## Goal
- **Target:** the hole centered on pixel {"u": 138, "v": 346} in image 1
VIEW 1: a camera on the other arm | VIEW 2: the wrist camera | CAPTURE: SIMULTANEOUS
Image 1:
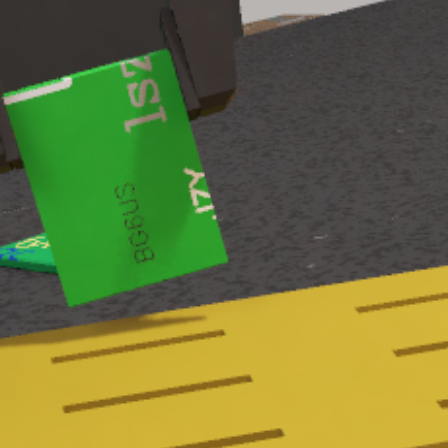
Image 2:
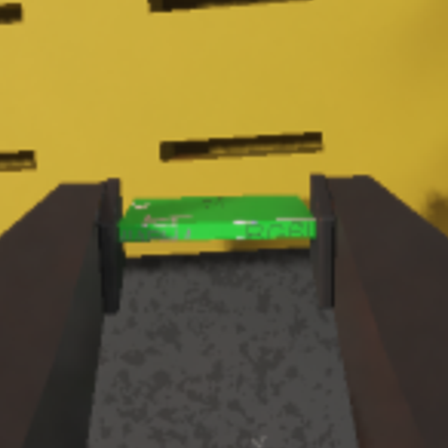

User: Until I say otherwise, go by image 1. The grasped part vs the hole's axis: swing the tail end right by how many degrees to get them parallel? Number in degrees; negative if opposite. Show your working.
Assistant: Leading end at (148, 283)
30 mm back along its center line: (89, 85)
If it were straight, that would be at (118, 79)
The difference has a component of 29.7 px left
At about 7.16 px/mm, that's 29.7 / 7.16 = 4.1 mm
Its tail end leans asin(4.1 / 30) = 8° that way, so its leading end points right
Answer: 8
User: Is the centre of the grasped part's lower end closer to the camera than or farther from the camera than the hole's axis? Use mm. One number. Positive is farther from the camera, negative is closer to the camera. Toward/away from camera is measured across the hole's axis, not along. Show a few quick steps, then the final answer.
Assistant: Leading end at (148, 283), hole at (138, 346)
Gap along the axis ≈ 7.0 mm
Pushed straight in, it lands at (155, 328)
Its miss has a component of 15.3 px farther from the camera
Scale that way ≈ 1.96 px/mm
Offset = 15.3 / 1.96 = 7.8 mm
Answer: 7.8
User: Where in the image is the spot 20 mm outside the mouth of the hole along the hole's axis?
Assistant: (118, 210)
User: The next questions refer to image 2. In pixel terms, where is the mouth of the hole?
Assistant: (240, 147)
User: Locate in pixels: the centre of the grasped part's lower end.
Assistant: (216, 203)
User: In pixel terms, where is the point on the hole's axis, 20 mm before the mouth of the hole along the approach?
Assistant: (223, 157)
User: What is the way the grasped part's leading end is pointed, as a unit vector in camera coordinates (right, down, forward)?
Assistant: [-0.02, -0.11, 0.99]
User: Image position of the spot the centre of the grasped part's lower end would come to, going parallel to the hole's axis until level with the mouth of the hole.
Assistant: (222, 197)
